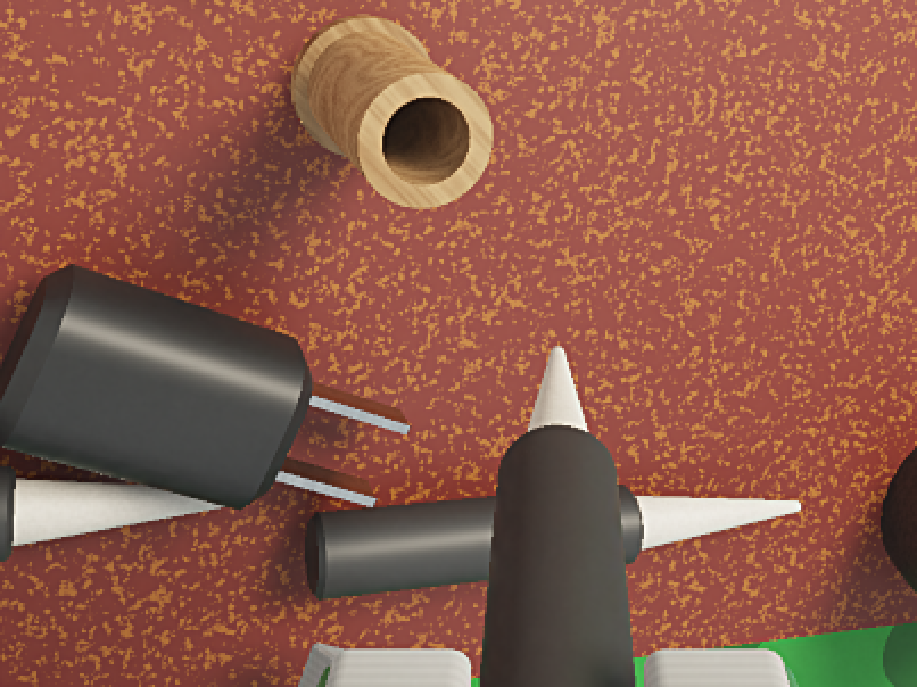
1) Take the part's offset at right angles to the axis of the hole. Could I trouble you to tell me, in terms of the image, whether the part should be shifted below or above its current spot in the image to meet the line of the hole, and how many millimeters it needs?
Above, 31.8 mm

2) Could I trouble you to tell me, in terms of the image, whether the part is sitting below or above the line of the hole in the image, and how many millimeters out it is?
Below, 31.8 mm

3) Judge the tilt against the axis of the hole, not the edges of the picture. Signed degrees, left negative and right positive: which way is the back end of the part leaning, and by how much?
-21°

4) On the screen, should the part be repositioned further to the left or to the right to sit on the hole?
It should be repositioned further to the left.
